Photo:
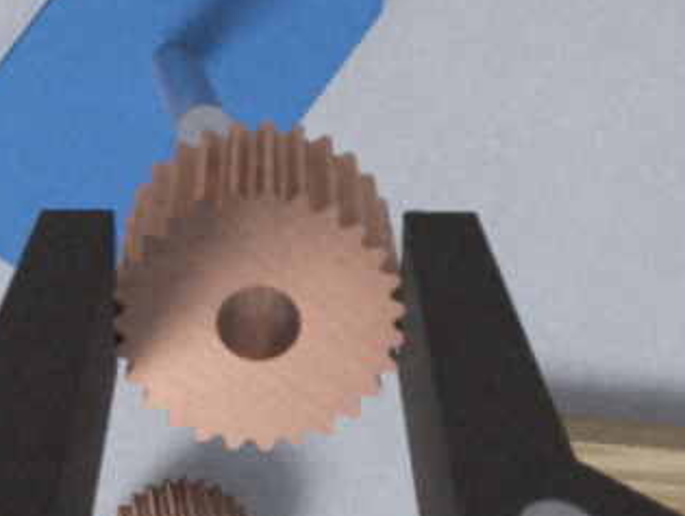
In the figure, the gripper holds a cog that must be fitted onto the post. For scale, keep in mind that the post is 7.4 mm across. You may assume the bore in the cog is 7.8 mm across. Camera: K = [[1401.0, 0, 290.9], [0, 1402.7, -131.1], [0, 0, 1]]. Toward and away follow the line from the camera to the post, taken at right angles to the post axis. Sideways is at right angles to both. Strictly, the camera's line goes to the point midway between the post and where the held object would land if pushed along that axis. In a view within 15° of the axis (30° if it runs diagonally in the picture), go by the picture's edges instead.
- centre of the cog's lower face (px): (259, 242)
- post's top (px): (205, 133)
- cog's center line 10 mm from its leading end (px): (258, 298)
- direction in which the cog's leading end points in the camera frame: [-0.02, -0.26, 0.96]
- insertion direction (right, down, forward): [-0.18, -0.08, 0.98]
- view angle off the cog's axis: 30.1 degrees
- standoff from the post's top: 44.5 mm
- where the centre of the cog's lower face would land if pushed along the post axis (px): (205, 125)
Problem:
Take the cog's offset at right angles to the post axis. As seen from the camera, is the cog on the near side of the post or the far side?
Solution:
near
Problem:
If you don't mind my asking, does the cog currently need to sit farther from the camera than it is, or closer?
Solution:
farther
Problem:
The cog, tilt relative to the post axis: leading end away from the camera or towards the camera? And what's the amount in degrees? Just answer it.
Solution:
towards, 5.9 degrees
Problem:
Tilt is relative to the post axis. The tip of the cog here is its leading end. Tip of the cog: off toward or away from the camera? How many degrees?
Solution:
Toward, 5.9°
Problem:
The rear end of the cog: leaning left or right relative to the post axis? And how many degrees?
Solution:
left, 12.8 degrees
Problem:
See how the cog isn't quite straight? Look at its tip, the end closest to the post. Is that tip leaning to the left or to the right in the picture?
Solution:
Right
